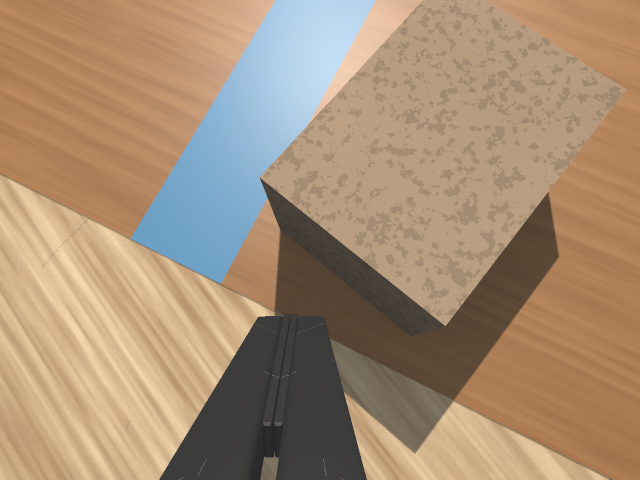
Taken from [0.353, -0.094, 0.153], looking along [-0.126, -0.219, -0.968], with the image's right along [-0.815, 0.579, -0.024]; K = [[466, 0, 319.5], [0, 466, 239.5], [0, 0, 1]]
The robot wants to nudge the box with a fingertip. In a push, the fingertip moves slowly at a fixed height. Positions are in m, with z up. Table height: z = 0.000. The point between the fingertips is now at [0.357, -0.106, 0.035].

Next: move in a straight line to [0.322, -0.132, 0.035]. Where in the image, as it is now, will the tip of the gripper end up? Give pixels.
[343, 172]

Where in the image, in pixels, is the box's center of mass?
[427, 170]

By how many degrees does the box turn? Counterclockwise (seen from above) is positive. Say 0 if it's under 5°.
-15

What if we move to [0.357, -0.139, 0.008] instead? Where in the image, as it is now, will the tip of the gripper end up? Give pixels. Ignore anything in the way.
[240, 248]

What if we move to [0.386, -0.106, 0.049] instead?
[173, 402]

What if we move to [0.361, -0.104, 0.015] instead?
[288, 345]

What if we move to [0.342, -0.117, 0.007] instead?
[316, 279]

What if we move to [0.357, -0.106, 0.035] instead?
[291, 326]

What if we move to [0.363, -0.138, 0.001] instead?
[230, 264]

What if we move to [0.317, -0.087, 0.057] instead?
[492, 281]
